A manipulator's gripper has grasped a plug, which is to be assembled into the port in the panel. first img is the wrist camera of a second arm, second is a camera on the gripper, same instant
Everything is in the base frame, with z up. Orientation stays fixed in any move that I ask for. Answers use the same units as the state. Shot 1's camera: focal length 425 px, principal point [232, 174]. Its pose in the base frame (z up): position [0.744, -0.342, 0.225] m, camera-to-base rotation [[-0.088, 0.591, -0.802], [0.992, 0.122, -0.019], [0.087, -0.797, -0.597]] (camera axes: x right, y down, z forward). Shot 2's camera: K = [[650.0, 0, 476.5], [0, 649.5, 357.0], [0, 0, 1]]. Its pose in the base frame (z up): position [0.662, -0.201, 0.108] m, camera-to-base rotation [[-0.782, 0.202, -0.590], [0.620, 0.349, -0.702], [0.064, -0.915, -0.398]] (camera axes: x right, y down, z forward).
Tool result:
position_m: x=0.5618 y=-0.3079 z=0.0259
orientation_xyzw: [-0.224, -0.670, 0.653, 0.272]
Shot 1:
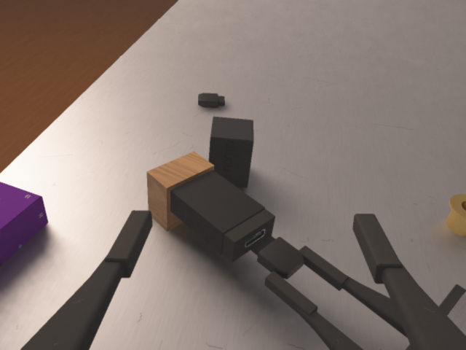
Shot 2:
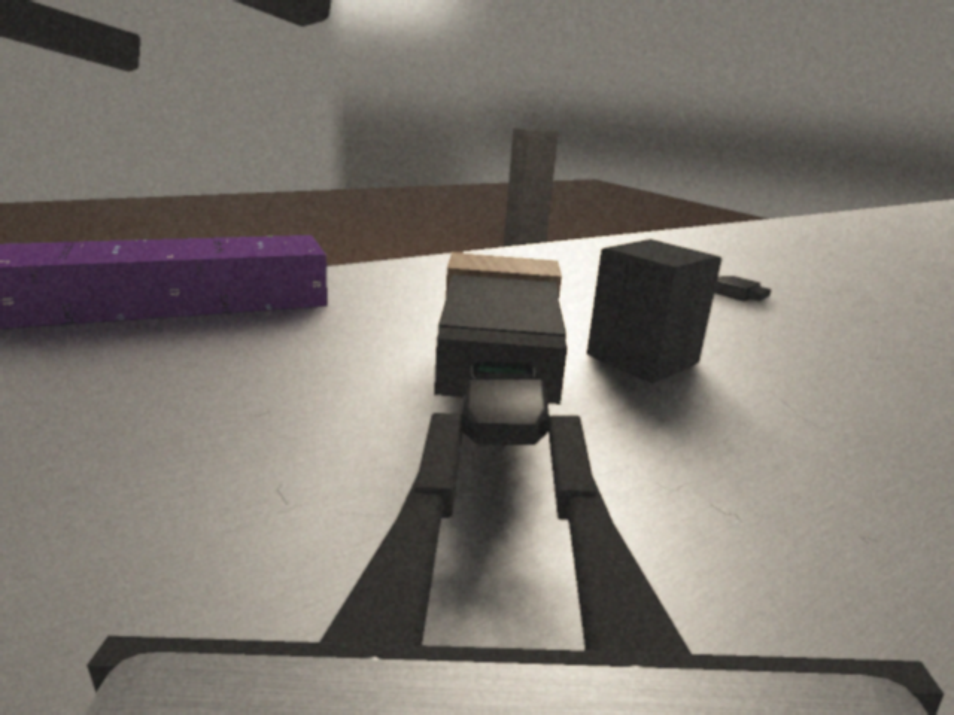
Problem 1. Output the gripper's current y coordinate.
-0.3079
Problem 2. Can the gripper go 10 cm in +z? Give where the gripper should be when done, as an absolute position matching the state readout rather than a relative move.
x=0.5618 y=-0.3079 z=0.1259
